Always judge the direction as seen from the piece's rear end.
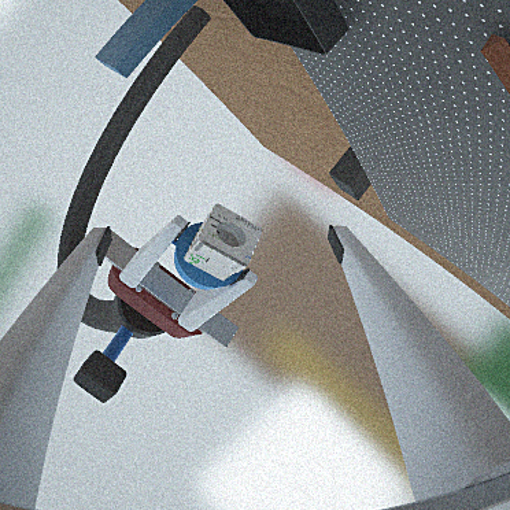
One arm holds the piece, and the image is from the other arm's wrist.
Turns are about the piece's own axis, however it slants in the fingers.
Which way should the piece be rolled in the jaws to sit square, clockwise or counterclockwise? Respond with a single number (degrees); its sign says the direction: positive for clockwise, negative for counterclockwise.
-9

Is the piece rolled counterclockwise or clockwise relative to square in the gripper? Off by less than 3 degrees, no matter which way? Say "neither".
Clockwise

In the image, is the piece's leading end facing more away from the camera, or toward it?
Toward
